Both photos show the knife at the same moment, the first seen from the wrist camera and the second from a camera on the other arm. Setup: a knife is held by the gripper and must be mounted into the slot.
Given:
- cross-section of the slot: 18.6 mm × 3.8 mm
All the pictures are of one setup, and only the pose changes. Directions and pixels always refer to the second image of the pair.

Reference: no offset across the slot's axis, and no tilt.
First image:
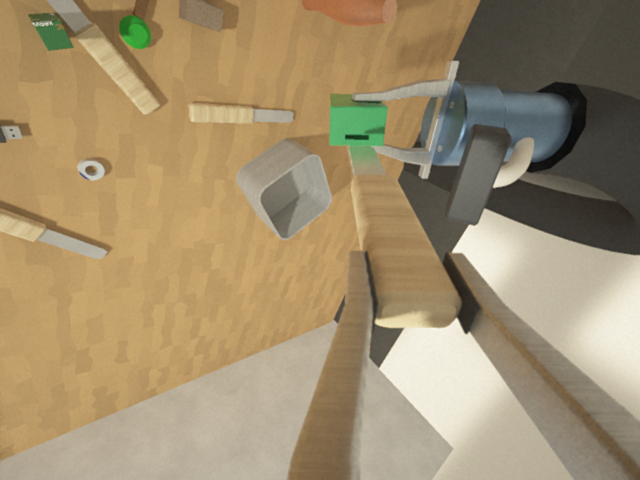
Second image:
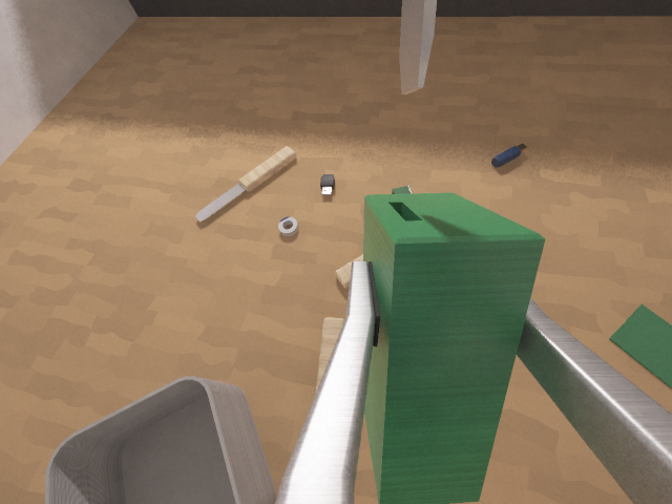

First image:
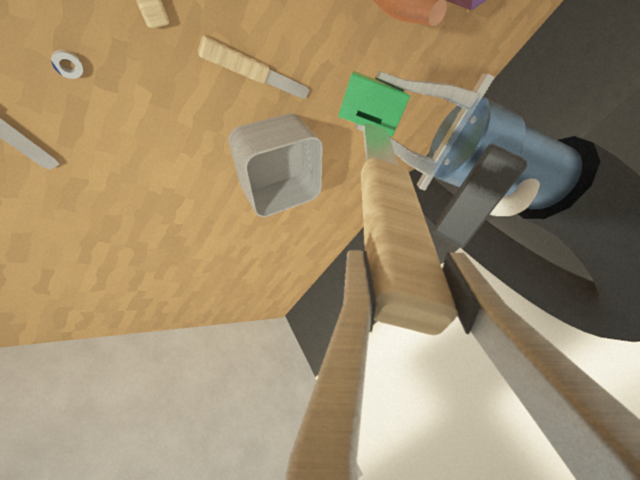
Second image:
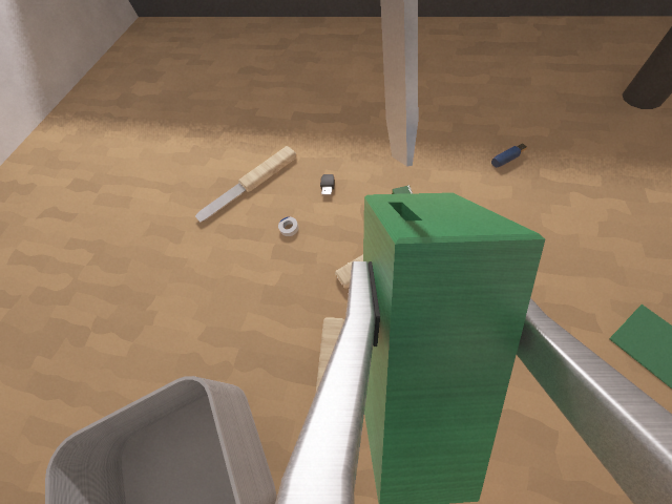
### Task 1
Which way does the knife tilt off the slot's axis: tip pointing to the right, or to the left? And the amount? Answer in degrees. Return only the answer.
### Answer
Right, 5 deg
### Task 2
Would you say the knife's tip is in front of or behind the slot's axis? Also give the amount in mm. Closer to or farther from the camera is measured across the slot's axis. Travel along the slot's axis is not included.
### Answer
In front, 5.3 mm
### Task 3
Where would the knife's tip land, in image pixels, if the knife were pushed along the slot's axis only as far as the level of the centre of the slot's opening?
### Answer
(397, 215)
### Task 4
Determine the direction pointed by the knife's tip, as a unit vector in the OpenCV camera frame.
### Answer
[0.12, 0.89, 0.44]
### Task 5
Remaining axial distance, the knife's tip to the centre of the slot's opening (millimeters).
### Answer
12.0 mm

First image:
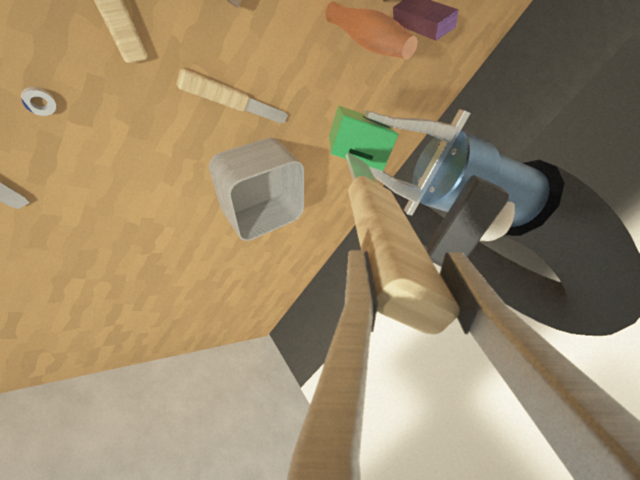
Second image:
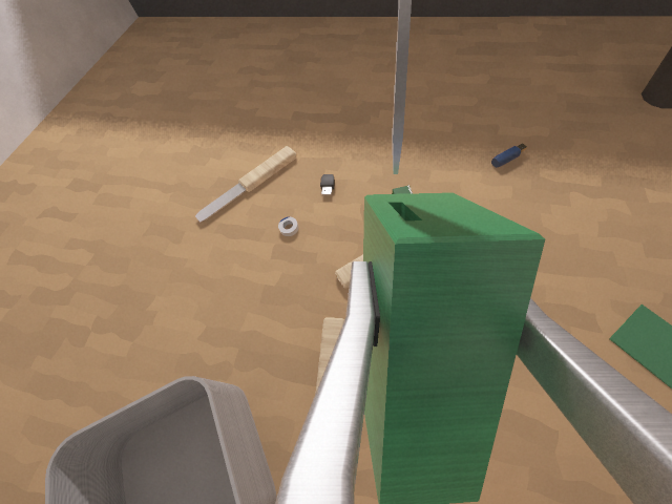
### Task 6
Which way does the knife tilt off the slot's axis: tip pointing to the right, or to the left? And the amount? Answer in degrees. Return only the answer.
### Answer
0 deg
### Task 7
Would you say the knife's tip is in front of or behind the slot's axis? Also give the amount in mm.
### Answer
Behind, 3.9 mm
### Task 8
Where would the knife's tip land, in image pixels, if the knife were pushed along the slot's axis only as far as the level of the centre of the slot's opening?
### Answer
(393, 206)
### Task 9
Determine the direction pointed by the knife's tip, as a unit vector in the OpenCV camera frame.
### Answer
[0.01, 0.93, 0.38]
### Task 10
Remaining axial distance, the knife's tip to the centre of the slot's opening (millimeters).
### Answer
8.8 mm

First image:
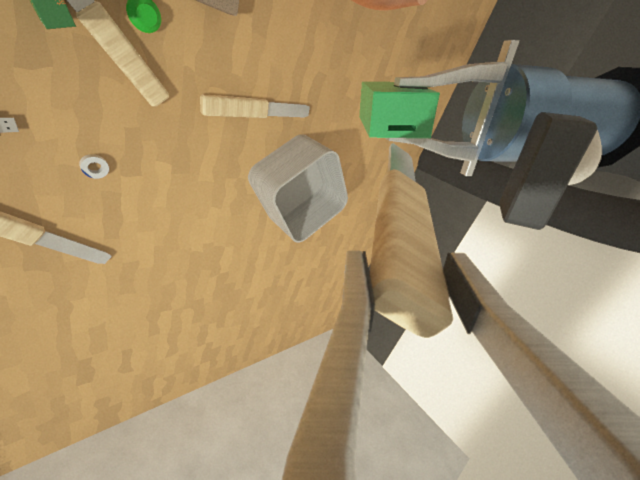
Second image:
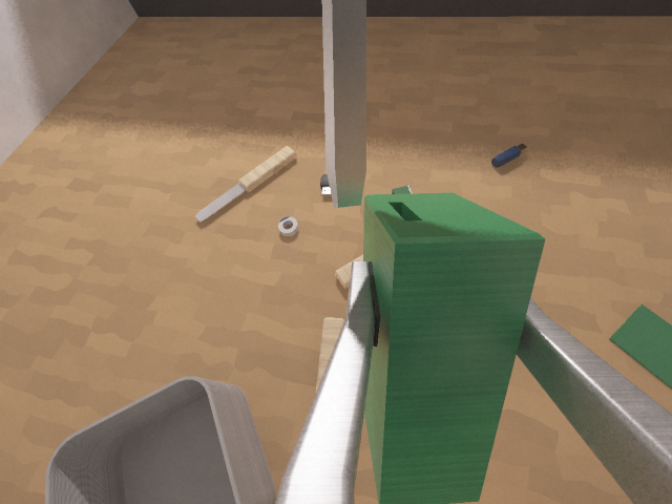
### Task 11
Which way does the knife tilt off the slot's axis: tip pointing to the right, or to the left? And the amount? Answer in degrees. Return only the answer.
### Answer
Right, 2 deg
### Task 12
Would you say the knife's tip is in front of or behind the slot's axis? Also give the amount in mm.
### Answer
In front, 3.1 mm
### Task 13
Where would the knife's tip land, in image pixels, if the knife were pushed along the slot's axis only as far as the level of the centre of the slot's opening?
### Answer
(348, 212)
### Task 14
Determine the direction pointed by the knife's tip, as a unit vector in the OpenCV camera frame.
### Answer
[0.02, 0.98, 0.20]
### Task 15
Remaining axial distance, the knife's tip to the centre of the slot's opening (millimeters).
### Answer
1.5 mm

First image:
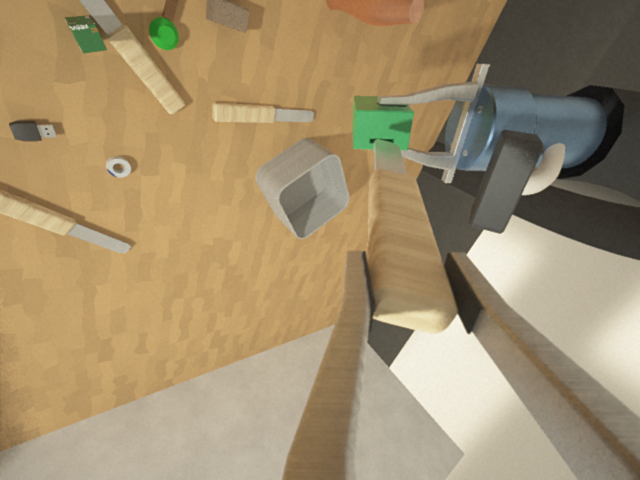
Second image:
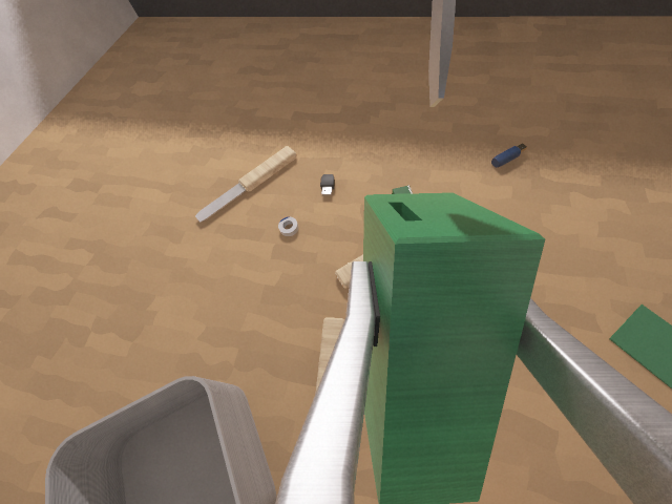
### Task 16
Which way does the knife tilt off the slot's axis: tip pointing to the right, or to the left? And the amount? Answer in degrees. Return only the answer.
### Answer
Right, 2 deg
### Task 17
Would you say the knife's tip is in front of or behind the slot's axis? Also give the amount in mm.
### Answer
Behind, 1.4 mm
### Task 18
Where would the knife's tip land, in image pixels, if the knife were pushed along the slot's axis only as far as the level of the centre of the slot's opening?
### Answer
(426, 209)
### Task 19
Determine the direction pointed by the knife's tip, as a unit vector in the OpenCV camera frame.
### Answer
[0.03, 0.95, 0.31]
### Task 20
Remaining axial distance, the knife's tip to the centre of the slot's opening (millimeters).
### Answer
23.4 mm
